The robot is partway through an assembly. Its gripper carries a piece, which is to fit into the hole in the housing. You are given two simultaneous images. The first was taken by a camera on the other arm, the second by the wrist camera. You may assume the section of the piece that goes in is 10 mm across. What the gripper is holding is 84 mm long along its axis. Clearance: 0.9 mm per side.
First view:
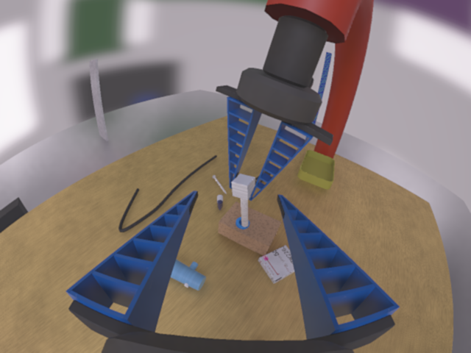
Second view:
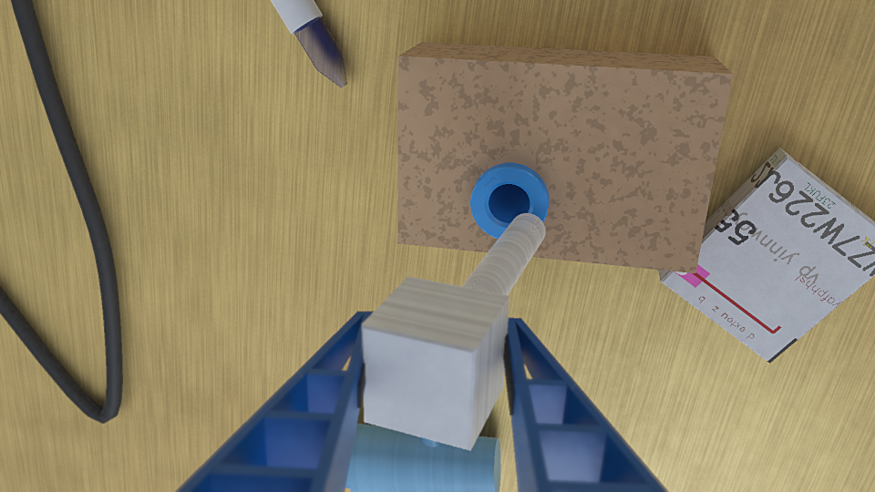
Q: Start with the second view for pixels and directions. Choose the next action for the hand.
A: Swing the piece's rear end 10° right and 2° towards the camera, pivoting on its tip. Shift the piece 7.2 mm left and 4.5 mm towards the camera. Then slide it straight in.
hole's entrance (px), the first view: (242, 222)
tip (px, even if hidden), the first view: (245, 225)
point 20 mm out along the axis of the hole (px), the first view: (244, 213)
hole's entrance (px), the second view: (508, 205)
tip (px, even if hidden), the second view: (529, 228)
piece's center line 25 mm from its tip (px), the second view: (504, 263)
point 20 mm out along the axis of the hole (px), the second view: (501, 230)
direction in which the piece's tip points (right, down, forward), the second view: [0.36, -0.38, 0.85]
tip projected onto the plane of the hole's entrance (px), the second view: (529, 225)
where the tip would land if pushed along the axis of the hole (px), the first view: (244, 226)

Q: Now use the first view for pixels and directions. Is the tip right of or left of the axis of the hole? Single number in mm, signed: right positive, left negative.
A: 4.3

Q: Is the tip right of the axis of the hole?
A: yes
